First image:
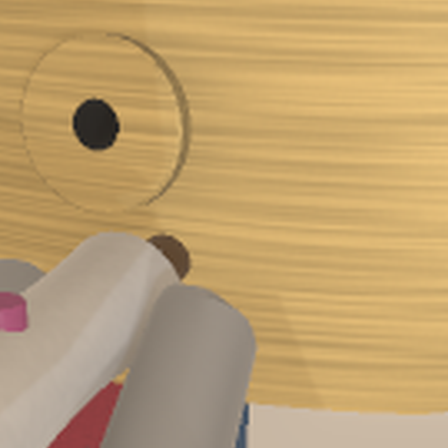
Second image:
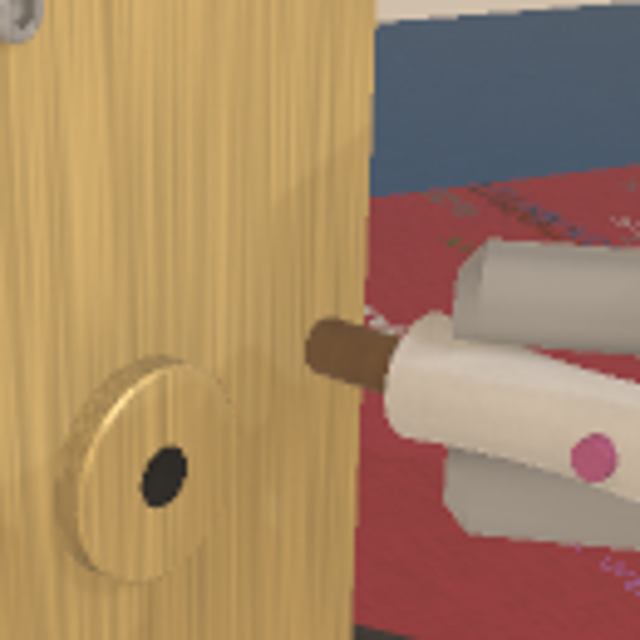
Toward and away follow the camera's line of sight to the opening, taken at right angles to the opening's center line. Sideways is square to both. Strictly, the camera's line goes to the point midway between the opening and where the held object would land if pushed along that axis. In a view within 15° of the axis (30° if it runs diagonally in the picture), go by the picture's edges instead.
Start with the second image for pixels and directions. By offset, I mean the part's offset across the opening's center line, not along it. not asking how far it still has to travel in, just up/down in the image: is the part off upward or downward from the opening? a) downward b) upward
b
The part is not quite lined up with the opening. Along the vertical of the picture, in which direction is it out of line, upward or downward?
Upward
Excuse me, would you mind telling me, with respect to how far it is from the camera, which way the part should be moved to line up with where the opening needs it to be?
Nearer the camera
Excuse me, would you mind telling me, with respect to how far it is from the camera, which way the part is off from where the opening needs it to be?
Too far from the camera
